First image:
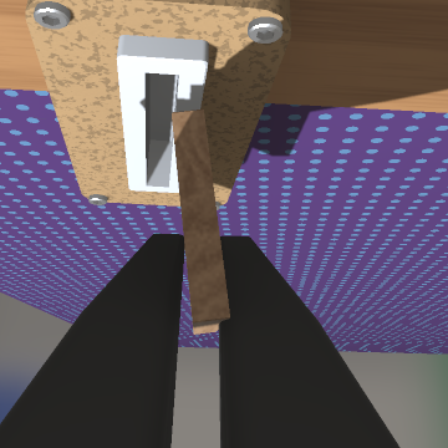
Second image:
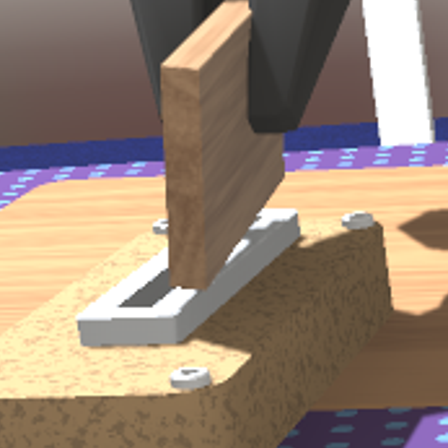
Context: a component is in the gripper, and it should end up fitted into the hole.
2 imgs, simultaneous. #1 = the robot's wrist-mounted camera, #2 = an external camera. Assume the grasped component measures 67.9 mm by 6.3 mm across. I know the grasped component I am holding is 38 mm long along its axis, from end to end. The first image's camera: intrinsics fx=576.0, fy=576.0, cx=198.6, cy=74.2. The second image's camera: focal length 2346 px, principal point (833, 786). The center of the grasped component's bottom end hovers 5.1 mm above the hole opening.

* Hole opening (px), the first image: (159, 141)
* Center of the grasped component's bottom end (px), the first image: (189, 162)
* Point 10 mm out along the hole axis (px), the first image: (156, 180)
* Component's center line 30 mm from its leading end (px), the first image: (203, 291)
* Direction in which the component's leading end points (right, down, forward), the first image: [-0.11, -0.89, 0.43]
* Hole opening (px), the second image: (194, 258)
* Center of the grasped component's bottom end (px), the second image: (231, 229)
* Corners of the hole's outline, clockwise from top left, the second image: (114, 307), (231, 216), (264, 215), (153, 306)
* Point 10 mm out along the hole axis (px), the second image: (185, 204)
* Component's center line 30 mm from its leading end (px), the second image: (226, 64)
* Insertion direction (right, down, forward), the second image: [0.05, 0.90, 0.44]
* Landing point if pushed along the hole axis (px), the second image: (235, 257)
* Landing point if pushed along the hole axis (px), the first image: (189, 143)
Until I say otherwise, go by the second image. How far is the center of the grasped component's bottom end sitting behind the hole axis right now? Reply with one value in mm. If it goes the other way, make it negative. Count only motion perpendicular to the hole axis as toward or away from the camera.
-2.4
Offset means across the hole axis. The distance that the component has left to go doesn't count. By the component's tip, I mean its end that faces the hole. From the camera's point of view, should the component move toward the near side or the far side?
Toward the far side.
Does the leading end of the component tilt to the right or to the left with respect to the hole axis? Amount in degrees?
Left, 7°
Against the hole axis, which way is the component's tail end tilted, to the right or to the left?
Right
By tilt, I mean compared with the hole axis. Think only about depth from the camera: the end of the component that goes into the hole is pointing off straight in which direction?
Away from the camera
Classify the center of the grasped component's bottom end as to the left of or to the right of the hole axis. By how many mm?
Right, 7.3 mm
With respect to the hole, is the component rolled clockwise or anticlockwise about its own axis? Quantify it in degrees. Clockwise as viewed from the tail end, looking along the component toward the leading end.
Anticlockwise, 4°
